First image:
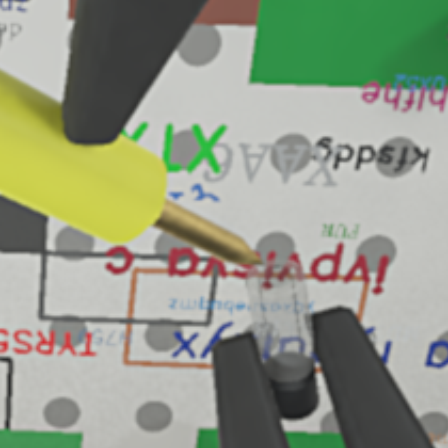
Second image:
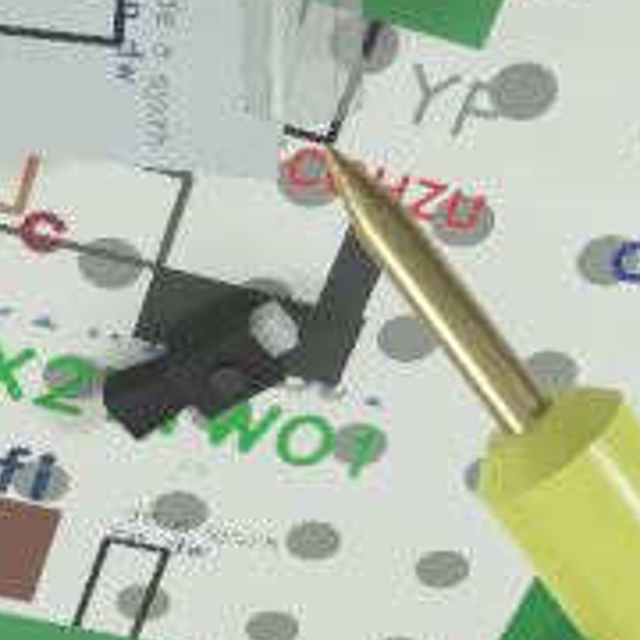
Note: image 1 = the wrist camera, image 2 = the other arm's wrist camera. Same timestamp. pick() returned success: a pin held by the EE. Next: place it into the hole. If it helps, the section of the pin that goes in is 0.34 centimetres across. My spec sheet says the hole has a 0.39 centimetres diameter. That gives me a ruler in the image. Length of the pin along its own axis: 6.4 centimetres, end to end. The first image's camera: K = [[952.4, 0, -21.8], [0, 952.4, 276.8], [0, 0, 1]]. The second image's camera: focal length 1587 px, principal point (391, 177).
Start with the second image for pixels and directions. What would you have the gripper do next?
Swing the pin's back end 36° left and 13° farther from the camera, pivoting on its tip. Move the pin 1.2 mm left. Then guide it straight in.
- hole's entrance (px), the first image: (274, 276)
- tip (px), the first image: (261, 263)
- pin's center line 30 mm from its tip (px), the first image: (69, 167)
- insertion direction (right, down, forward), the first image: [0.30, 0.73, 0.62]
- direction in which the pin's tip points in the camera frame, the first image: [0.79, 0.31, 0.54]
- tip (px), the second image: (326, 147)
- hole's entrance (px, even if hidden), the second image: (303, 110)
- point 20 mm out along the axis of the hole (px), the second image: (309, 430)
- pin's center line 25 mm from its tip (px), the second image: (582, 489)
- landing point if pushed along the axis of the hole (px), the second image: (326, 109)
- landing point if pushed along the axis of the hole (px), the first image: (263, 277)
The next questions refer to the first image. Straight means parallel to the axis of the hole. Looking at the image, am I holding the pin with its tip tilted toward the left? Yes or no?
No
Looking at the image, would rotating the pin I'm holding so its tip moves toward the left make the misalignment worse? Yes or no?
No
